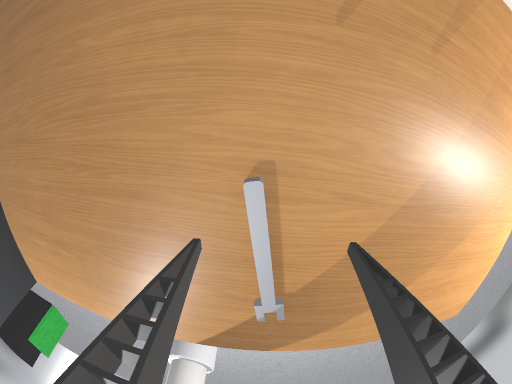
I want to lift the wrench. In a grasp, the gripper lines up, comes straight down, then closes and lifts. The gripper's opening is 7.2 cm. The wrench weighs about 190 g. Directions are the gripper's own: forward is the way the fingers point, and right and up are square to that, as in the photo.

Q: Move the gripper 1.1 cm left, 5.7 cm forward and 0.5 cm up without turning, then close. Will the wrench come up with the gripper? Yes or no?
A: No
